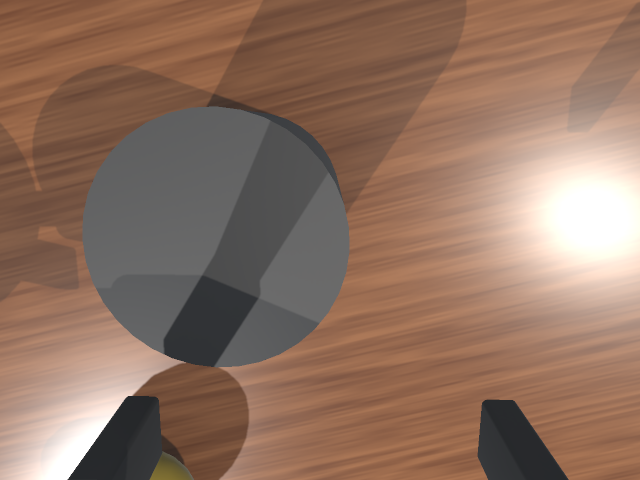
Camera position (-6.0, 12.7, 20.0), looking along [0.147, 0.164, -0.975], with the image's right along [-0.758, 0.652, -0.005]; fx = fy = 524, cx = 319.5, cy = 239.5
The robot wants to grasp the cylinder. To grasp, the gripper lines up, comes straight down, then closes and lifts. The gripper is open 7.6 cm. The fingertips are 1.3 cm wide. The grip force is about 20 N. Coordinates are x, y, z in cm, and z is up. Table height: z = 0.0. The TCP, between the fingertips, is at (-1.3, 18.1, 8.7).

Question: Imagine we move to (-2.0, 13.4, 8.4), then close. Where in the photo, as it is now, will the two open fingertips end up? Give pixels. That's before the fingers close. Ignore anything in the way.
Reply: (45, 260) and (378, 264)

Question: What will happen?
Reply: The fingers miss it, and close on air.

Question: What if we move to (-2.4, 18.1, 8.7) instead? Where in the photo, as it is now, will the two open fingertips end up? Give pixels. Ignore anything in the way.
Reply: (195, 399) and (517, 402)

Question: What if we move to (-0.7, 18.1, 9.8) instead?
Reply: (128, 468) and (472, 471)

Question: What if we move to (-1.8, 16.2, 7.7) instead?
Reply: (134, 339) and (437, 342)

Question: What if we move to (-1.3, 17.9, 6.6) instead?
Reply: (179, 378) and (452, 380)

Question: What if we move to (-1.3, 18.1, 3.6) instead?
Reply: (207, 339) and (434, 341)

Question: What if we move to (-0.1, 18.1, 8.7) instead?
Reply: (125, 454) and (439, 457)

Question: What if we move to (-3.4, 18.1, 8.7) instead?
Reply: (227, 372) and (553, 375)

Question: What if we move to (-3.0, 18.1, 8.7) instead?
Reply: (212, 384) and (536, 387)
